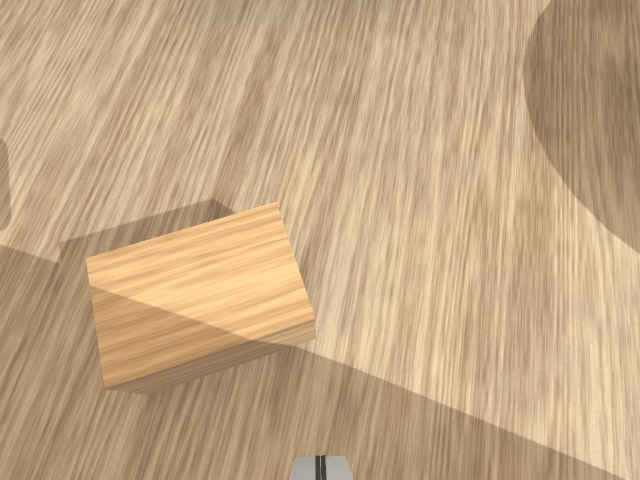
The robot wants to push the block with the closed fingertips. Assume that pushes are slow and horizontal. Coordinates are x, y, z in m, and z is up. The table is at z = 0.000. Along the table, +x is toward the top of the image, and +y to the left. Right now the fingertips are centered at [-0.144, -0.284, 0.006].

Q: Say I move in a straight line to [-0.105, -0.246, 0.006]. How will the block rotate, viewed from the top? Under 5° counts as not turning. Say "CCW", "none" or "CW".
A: CW

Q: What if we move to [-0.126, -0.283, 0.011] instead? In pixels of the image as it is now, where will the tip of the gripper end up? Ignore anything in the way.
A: [317, 391]

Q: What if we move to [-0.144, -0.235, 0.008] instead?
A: [136, 464]

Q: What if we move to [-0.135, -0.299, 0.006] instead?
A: [372, 427]
